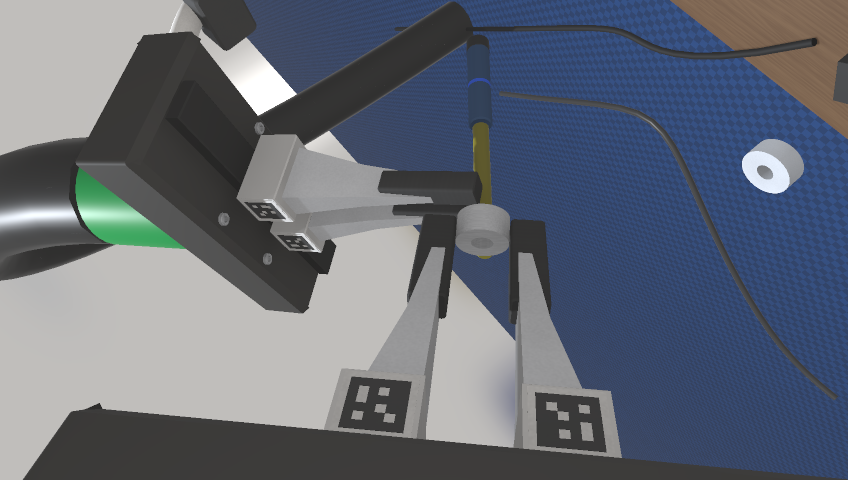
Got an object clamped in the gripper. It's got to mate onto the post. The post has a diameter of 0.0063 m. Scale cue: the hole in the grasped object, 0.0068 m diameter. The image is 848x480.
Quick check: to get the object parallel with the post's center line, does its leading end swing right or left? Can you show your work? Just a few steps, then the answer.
Leading end at [483, 217]
10 mm back along its center line: [481, 245]
If it were straight, that would be at [484, 245]
The difference has a component of 2.8 px left
At about 3.32 px/mm, that's 2.8 / 3.32 = 0.8 mm
Its rear end leans asin(0.8 / 10) = 5° that way, so its leading end points right
Answer: Left

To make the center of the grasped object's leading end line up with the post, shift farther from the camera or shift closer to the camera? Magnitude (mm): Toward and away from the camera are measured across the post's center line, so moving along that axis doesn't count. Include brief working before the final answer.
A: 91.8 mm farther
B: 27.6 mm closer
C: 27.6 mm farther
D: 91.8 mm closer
Leading end at [483, 217], post at [485, 256]
Gap along the axis ≈ 0.8 mm
Pushed straight on, it lands at [483, 215]
Its miss has a component of 40.8 px closer to the camera
Scale that way ≈ 1.48 px/mm
Offset = 40.8 / 1.48 = 27.6 mm
Answer: C
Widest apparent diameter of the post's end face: 12 px
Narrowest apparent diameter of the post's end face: 6 px
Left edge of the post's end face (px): [479, 256]
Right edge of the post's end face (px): [491, 255]
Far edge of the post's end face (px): [485, 258]
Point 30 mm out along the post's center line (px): [488, 337]
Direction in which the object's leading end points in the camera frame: [0.10, -0.87, 0.49]
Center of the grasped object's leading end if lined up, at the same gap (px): [485, 258]
